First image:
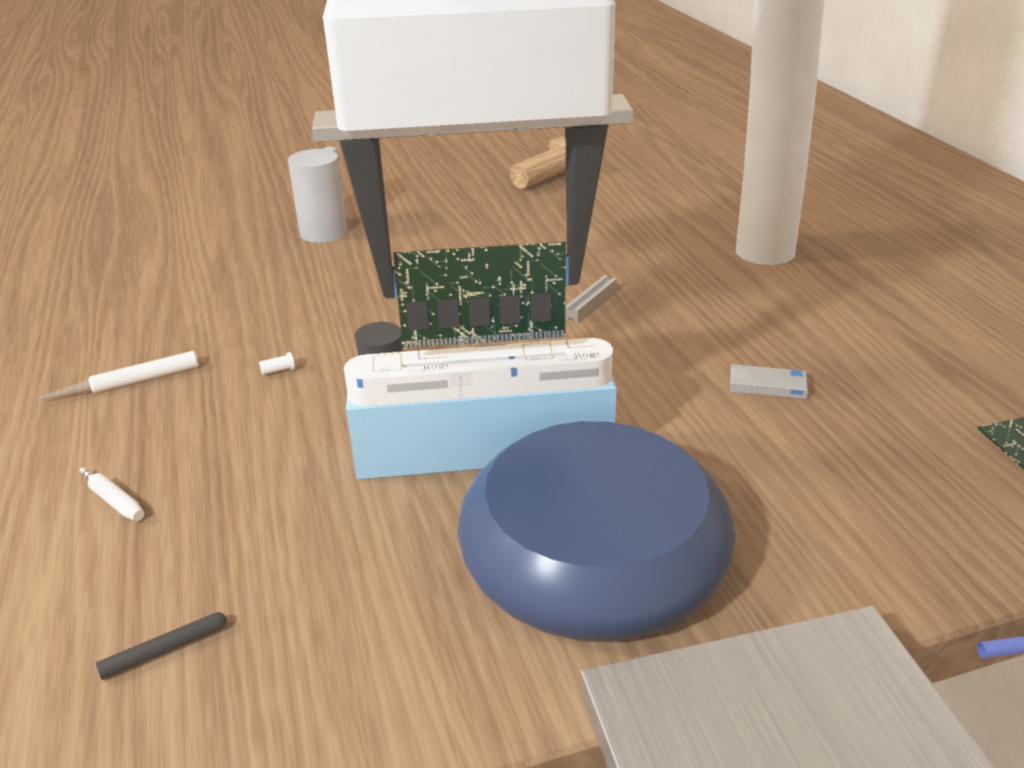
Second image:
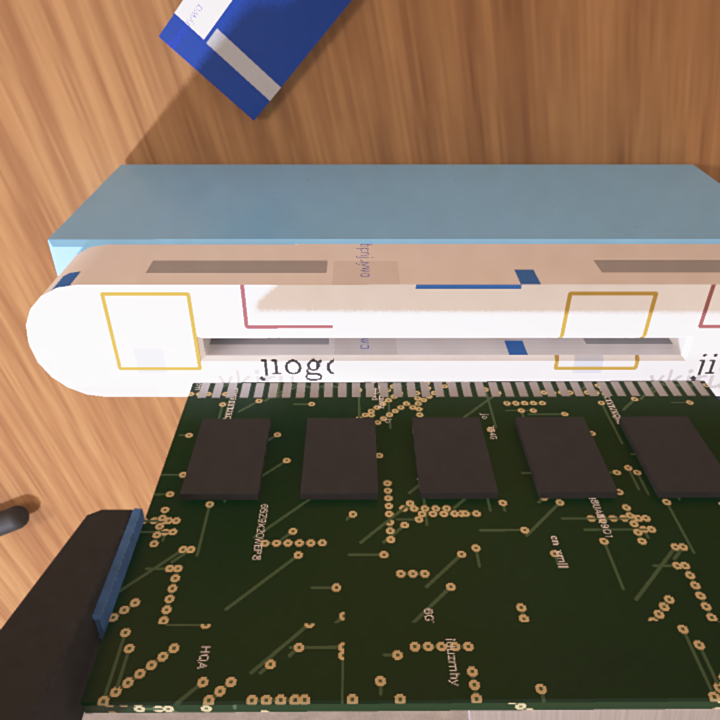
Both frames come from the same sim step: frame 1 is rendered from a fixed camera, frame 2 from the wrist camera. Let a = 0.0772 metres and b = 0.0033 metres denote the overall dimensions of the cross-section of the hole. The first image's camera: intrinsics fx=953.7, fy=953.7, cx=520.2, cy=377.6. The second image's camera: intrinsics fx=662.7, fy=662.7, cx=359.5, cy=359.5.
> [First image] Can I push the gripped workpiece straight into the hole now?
Yes. It's lined up and straight, so push it straight in.
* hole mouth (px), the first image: x=486, y=358
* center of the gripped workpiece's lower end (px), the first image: x=484, y=342
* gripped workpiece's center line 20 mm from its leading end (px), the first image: x=482, y=304
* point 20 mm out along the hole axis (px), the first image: x=484, y=321
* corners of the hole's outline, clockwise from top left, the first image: x=403, y=362, x=566, y=350, x=567, y=354, x=403, y=366
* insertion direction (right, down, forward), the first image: [0.02, 0.83, 0.56]
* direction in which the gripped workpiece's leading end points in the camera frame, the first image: [0.02, 0.83, 0.55]
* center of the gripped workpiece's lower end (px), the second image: x=448, y=385
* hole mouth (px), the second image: x=444, y=348
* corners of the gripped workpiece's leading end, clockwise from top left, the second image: x=204, y=381, x=692, y=379, x=689, y=388, x=205, y=390
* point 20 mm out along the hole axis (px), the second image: x=460, y=428
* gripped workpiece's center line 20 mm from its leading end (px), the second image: x=467, y=479
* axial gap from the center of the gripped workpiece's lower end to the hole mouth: 9.4 mm
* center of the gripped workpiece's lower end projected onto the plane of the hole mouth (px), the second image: x=441, y=350
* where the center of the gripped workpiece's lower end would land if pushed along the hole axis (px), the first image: x=485, y=359
